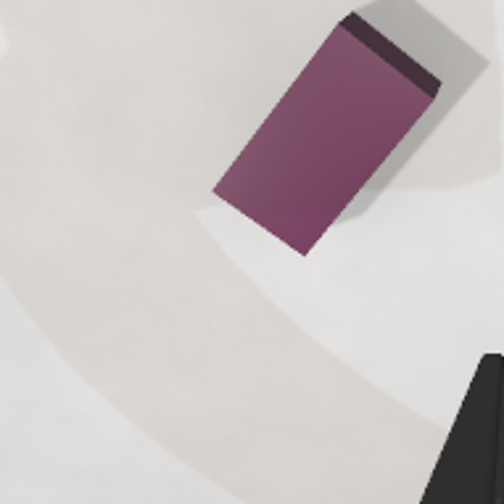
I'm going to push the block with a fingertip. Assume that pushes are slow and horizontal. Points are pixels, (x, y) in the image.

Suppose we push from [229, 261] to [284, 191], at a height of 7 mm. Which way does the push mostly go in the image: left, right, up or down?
up

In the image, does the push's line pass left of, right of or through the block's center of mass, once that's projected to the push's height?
Through it

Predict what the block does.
It slides along with almost no turn.
